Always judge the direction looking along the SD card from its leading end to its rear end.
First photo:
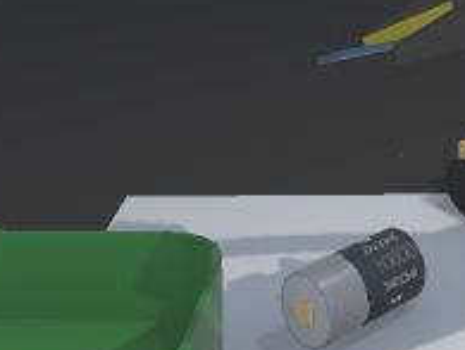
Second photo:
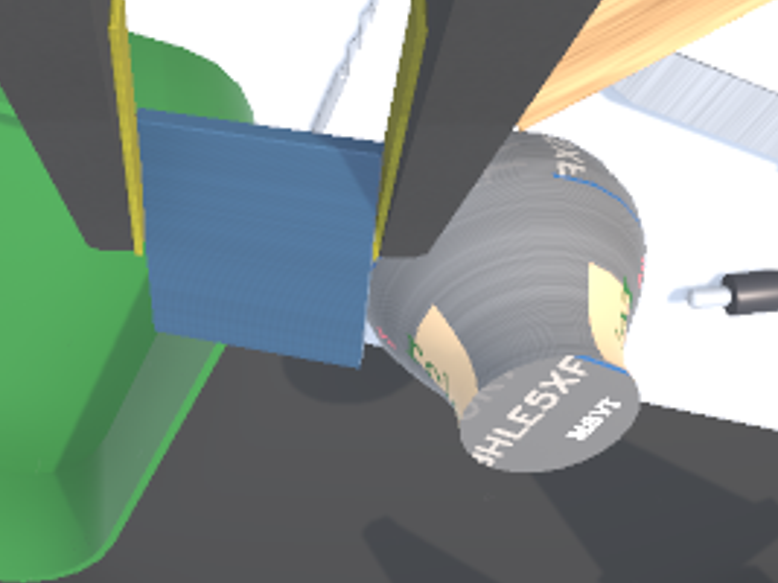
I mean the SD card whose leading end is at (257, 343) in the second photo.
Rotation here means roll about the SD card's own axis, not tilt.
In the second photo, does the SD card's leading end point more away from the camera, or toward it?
away
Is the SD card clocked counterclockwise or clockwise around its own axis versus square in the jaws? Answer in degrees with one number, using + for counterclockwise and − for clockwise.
13
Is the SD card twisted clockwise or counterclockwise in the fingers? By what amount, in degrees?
counterclockwise, 13 deg
